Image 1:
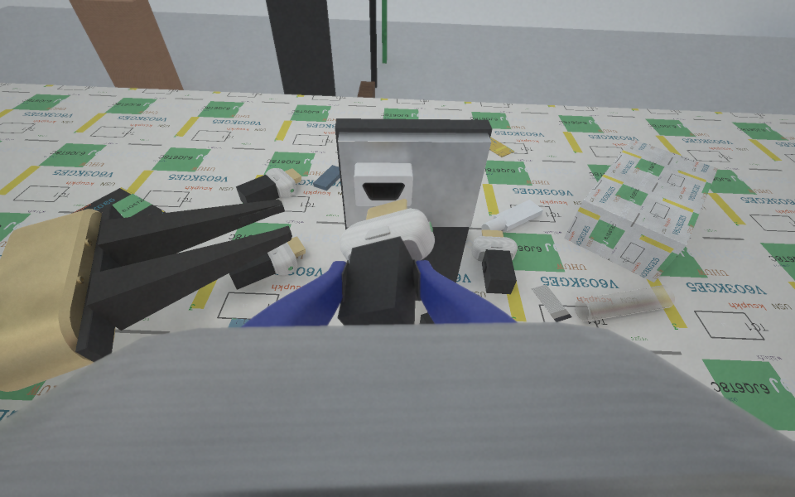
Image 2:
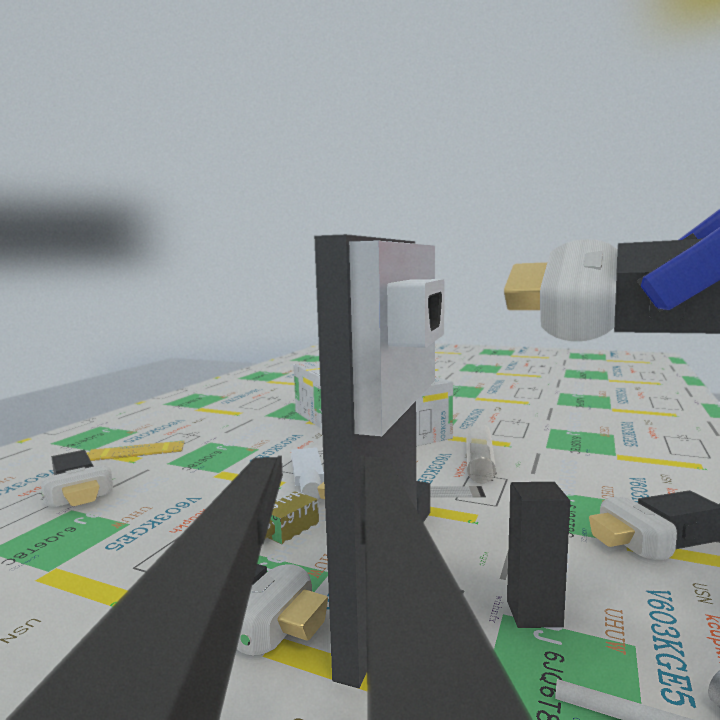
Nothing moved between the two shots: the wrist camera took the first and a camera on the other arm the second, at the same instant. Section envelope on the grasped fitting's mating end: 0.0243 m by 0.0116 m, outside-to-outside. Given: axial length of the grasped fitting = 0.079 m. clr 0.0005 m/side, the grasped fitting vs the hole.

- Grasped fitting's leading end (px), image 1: (390, 210)
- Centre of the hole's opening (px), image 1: (383, 191)
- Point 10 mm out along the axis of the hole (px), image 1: (383, 201)
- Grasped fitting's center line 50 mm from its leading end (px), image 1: (382, 276)
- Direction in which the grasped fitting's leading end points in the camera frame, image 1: [0.06, -0.71, 0.70]
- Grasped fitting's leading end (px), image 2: (509, 288)
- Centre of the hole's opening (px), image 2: (435, 311)
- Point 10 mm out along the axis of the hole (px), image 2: (459, 311)
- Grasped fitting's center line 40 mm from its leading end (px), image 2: (623, 286)
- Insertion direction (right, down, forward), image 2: [-0.94, -0.04, 0.34]
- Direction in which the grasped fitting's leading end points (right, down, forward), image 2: [-0.90, -0.04, 0.43]
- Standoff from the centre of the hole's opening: 28.8 mm
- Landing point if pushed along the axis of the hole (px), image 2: (437, 289)
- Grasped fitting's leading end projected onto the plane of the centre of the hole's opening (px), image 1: (389, 180)

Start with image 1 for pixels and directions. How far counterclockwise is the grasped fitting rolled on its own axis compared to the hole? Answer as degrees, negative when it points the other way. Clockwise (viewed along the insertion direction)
23.1

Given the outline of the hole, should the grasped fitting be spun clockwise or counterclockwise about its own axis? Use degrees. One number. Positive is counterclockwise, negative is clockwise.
-23.1

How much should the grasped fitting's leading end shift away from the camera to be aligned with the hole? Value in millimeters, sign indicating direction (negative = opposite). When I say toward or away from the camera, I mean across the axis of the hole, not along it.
8.5

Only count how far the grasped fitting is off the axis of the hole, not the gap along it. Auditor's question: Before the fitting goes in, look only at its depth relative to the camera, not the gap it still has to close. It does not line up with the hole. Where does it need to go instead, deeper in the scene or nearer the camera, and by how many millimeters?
Deeper in the scene, 8.5 mm

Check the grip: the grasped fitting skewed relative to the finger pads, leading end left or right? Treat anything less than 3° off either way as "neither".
Right

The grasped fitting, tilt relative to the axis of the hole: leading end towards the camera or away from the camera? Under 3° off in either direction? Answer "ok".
ok

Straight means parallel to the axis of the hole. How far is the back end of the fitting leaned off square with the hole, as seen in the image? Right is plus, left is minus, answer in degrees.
-5.6°
